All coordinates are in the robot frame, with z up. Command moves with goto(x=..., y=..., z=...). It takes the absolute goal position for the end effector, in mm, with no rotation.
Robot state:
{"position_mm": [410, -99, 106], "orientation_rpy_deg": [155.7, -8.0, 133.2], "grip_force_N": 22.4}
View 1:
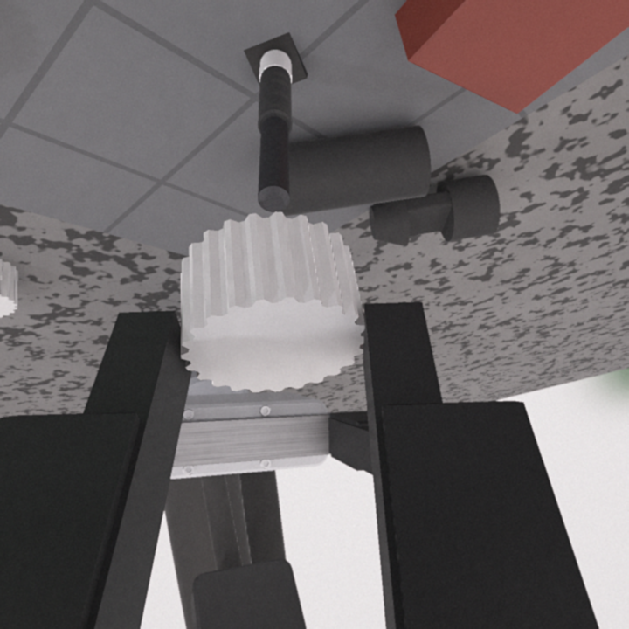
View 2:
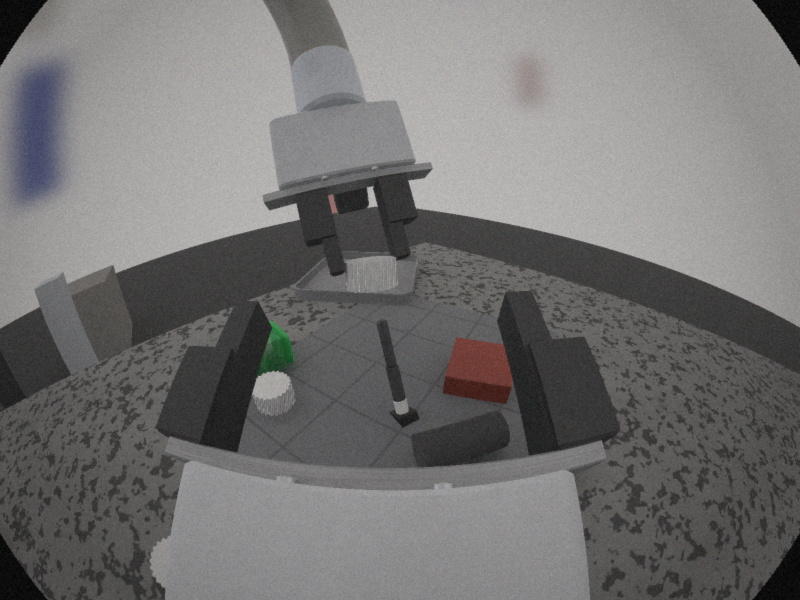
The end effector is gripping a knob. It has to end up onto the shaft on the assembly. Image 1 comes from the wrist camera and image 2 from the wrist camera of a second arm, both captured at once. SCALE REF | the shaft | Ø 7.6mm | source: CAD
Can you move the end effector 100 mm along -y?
goto(x=410, y=-199, z=106)
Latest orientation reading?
[155.7, -8.0, 133.2]
